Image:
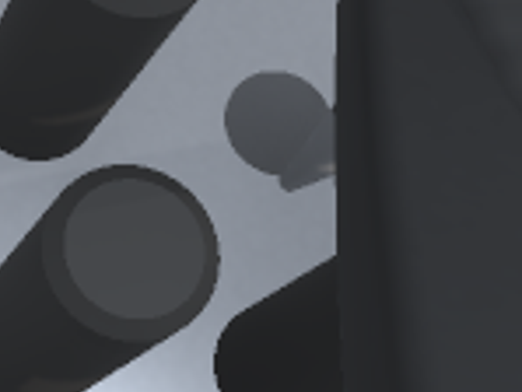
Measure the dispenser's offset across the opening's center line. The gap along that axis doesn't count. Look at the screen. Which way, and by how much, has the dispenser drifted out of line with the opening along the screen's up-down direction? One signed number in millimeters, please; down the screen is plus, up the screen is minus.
+5 mm

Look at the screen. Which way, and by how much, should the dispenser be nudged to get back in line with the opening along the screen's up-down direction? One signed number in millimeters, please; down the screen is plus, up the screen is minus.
-5 mm
